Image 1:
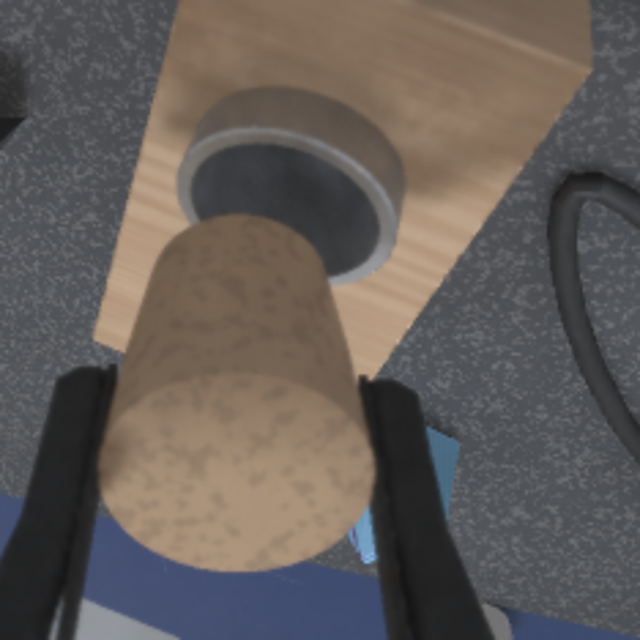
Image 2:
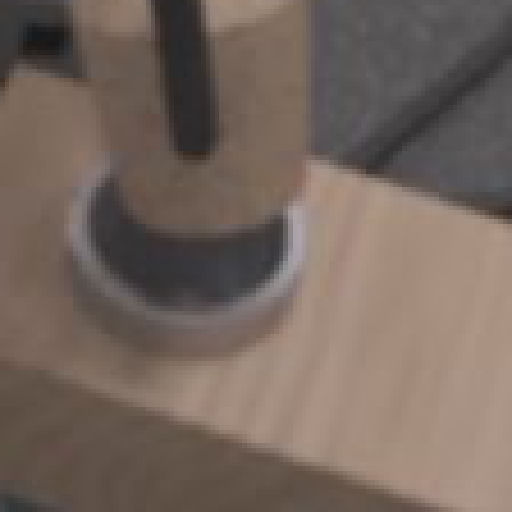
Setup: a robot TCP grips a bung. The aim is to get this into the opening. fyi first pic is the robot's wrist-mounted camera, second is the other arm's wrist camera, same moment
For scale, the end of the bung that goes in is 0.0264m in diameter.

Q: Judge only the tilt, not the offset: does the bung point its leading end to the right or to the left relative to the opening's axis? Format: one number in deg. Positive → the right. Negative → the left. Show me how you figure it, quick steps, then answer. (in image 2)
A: Leading end at (214, 184)
10 mm back along its center line: (205, 114)
If it were straight, that would be at (224, 129)
The difference has a component of 21.2 px to the left
At about 8.26 px/mm, that's 21.2 / 8.26 = 2.6 mm
Its back end leans asin(2.6 / 10) = 15° that way, so its leading end points to the right
Final answer: 15
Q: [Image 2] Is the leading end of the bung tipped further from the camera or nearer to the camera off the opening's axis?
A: Nearer
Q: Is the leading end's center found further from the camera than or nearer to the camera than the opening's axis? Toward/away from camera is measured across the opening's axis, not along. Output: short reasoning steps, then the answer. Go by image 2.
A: Image 2: leading end at (214, 184), opening at (189, 224)
Image 1: leading end at (239, 288), opening at (282, 214)
Let g be the gap along the axis, d the offset away from image 2's camera, and s the offset to the right in image 2
s ≈ 2.3 mm
In image 2 it looks 5.5 mm out along the axis: 0.66 g + 0.75 d - 0.01 s = 5.5
In image 1 it looks -2.5 mm across the axis (right is positive): 0.99 d + 0.12 s = -2.5
Solving: g = 11.6 mm, d = -2.8 mm
Final answer: Nearer
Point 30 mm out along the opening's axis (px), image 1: (217, 419)
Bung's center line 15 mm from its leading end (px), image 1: (237, 378)
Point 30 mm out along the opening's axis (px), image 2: (215, 60)
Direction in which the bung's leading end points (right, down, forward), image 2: [0.15, 0.82, 0.55]
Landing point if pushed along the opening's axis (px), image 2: (203, 243)
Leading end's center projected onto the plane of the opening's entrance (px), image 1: (262, 220)
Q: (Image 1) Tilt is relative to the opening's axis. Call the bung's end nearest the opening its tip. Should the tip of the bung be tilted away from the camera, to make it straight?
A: No
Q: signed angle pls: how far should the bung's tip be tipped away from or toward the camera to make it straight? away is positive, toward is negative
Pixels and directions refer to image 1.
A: -17°
